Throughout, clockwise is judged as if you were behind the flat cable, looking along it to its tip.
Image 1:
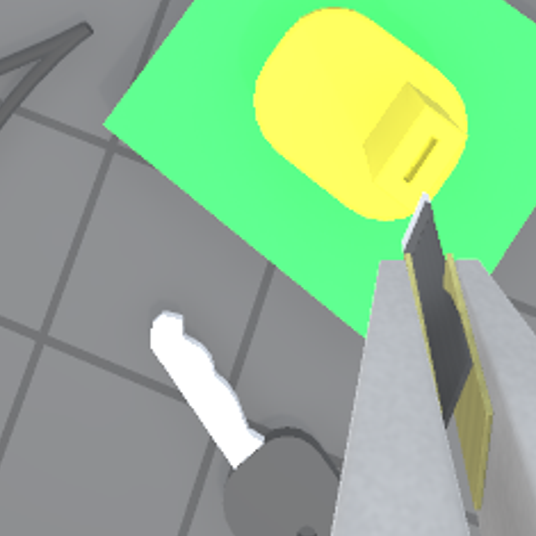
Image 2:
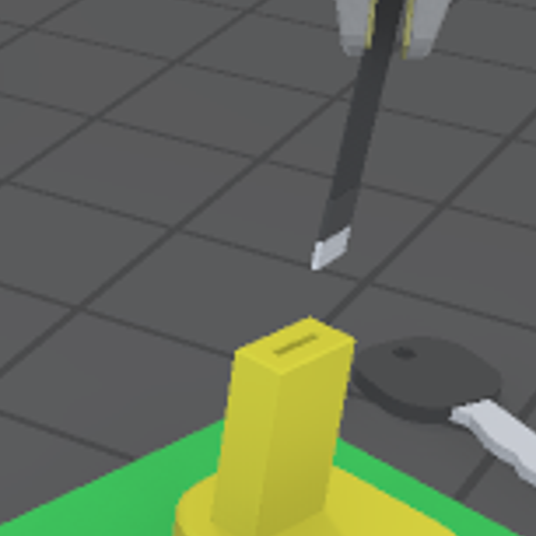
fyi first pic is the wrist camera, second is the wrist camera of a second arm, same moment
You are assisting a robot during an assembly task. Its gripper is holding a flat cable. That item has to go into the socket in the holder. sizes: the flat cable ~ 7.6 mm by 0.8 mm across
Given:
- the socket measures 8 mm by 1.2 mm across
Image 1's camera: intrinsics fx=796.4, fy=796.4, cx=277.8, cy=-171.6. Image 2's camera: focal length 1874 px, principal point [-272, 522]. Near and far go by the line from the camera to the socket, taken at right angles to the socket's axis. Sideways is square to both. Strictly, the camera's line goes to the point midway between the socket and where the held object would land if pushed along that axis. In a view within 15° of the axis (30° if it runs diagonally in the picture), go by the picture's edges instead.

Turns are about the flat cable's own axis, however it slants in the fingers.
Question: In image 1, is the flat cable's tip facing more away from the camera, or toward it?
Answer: away
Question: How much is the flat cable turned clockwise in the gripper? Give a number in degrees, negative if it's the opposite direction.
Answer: 25
